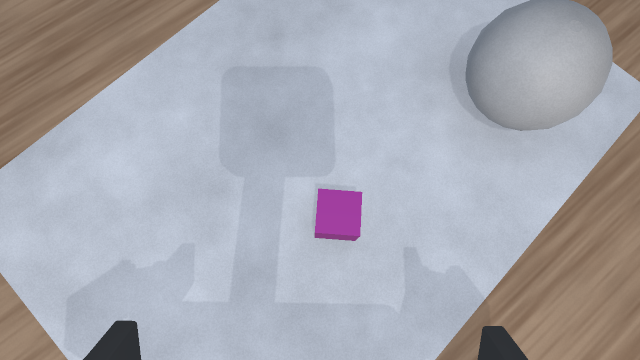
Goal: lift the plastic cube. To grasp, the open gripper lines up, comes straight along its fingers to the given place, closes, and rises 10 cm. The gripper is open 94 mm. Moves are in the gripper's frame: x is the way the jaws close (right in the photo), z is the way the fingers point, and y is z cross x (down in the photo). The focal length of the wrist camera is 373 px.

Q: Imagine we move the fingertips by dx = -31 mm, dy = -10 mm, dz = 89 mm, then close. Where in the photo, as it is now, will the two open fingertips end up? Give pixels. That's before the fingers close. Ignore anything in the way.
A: [156, 207] and [344, 210]

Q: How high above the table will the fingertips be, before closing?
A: 11 mm

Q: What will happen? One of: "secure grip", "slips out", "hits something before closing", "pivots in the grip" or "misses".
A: hits something before closing

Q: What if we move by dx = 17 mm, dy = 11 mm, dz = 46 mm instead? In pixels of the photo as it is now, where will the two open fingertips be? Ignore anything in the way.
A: [237, 292] and [467, 296]

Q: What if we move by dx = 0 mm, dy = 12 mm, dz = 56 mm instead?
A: [202, 280] and [419, 284]

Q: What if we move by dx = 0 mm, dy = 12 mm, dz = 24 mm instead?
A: [175, 330] and [445, 333]

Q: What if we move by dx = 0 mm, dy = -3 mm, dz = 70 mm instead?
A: [209, 237] and [414, 240]
